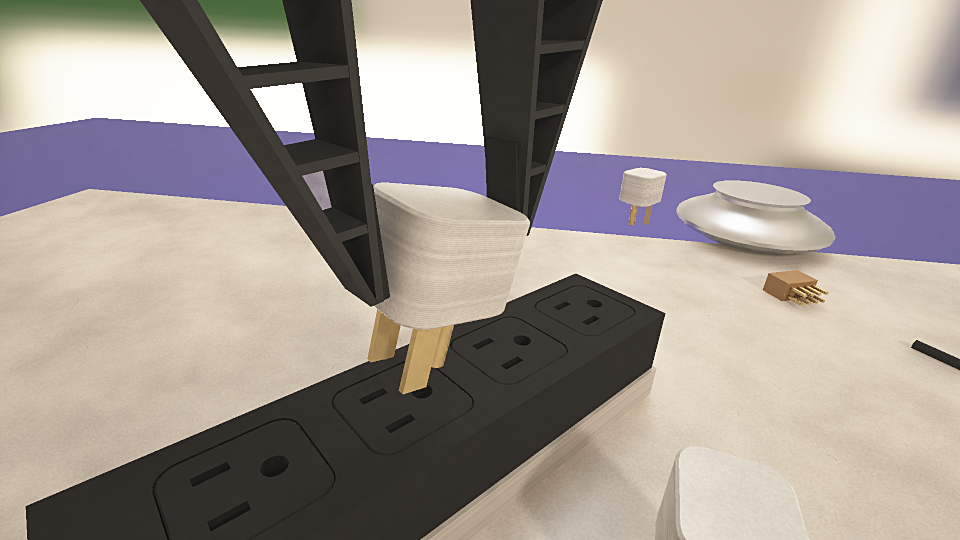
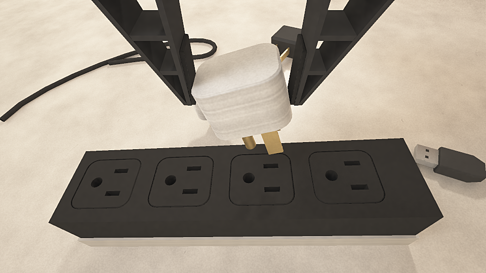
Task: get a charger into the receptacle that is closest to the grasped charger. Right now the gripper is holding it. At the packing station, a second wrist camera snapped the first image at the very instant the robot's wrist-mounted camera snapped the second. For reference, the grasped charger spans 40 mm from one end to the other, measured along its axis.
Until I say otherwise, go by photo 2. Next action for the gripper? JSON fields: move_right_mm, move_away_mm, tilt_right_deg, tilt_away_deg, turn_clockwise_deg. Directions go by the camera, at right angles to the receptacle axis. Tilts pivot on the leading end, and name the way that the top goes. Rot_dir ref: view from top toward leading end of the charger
{"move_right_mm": -2.3, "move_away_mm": -8.3, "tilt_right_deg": 12, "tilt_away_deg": -4, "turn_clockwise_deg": 1}

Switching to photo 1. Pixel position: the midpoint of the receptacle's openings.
(403, 400)

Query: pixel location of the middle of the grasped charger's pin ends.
(414, 369)

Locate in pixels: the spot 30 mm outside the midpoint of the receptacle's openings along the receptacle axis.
(400, 300)

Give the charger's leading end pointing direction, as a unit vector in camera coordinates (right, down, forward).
[-0.25, 0.91, 0.33]

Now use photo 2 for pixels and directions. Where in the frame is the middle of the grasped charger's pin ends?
(263, 143)

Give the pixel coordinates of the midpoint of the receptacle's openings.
(260, 177)

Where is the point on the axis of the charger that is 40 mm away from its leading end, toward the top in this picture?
(234, 68)

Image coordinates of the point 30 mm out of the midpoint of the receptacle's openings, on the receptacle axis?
(258, 139)

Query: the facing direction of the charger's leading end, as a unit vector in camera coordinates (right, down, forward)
[0.30, 0.65, 0.70]

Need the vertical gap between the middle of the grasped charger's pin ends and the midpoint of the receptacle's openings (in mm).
16.2 mm

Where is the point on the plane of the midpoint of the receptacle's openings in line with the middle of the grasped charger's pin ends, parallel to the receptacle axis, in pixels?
(264, 162)

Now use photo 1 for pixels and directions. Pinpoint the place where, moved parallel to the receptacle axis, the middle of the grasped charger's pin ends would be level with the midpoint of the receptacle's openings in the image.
(414, 422)
